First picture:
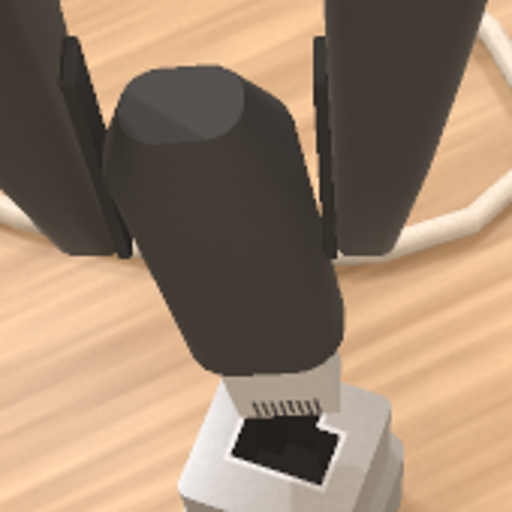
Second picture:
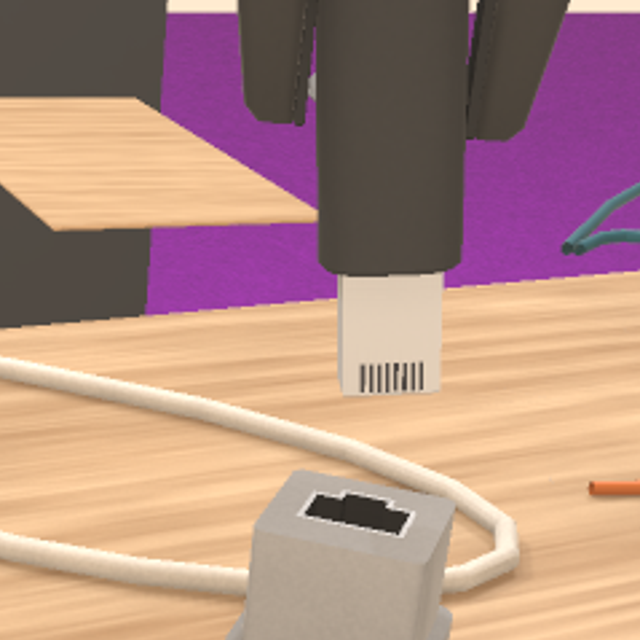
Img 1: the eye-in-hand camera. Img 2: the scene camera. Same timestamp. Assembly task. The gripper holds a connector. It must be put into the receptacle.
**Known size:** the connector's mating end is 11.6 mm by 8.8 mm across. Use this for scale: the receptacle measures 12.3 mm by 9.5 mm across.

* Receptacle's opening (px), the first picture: [285, 445]
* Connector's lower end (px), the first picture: [291, 390]
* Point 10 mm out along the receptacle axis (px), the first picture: [280, 414]
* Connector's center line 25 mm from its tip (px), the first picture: [247, 277]
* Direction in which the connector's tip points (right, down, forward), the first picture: [0.12, 0.32, 0.94]
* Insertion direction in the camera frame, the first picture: [0.00, 0.29, 0.96]
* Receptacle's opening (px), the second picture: [357, 514]
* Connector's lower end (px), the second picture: [388, 387]
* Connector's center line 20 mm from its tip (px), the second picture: [389, 221]
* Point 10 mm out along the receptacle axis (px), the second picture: [367, 439]
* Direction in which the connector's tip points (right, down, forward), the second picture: [0.03, 0.89, 0.45]
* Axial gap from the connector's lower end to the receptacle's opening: 17 mm
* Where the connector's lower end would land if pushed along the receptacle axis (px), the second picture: [370, 514]
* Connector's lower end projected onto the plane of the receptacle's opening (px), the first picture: [298, 445]
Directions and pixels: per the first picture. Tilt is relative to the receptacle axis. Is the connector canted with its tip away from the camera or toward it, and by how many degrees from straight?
Tip toward the camera, 3°
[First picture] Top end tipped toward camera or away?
away
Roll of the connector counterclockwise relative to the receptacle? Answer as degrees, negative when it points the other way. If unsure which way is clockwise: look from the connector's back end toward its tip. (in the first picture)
20
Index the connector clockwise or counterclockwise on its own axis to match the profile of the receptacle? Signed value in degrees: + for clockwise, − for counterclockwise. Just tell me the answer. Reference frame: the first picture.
20
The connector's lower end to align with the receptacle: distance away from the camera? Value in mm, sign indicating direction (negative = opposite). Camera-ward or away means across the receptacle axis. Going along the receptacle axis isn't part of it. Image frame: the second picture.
0
